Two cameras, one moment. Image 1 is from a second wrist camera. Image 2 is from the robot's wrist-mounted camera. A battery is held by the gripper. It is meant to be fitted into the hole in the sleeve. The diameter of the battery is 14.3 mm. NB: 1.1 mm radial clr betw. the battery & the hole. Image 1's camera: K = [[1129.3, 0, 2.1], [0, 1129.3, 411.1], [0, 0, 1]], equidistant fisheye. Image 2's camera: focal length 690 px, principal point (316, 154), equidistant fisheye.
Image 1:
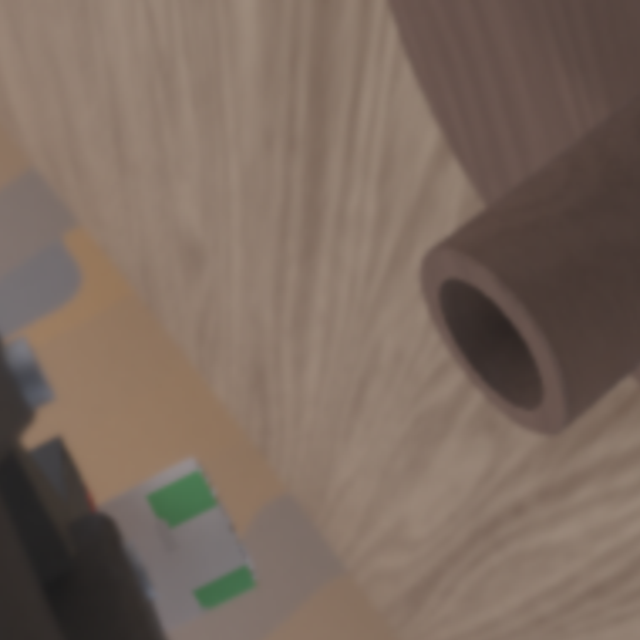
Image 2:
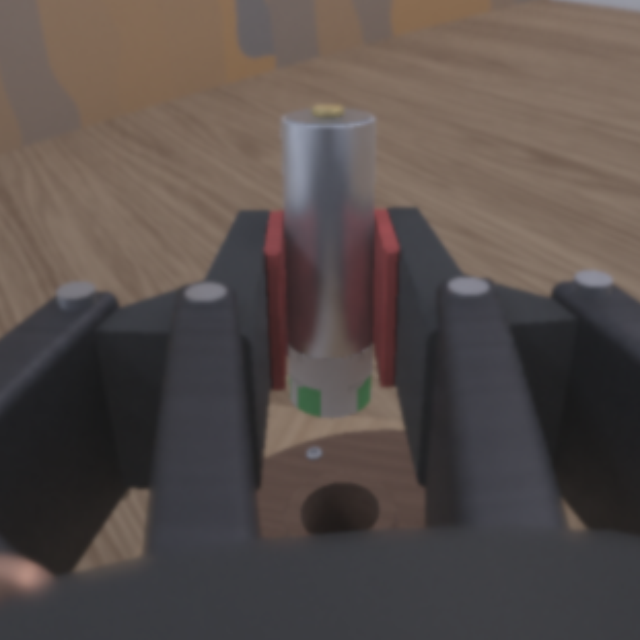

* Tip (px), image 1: (228, 520)
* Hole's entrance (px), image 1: (490, 345)
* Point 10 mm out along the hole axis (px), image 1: (418, 400)
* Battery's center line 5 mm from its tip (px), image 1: (182, 543)
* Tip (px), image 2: (330, 396)
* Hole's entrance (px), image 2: (339, 511)
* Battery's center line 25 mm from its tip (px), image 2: (329, 268)
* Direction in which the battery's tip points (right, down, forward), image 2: [0.02, 0.97, 0.25]
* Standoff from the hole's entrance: 3.3 cm
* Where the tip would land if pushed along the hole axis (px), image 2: (348, 510)
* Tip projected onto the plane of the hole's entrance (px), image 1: (482, 330)
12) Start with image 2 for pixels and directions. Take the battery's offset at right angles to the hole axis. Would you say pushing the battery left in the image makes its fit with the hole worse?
No
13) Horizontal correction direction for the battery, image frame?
left
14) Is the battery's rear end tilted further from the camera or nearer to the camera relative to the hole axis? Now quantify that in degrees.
8° further
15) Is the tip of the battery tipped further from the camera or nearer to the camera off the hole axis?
Nearer
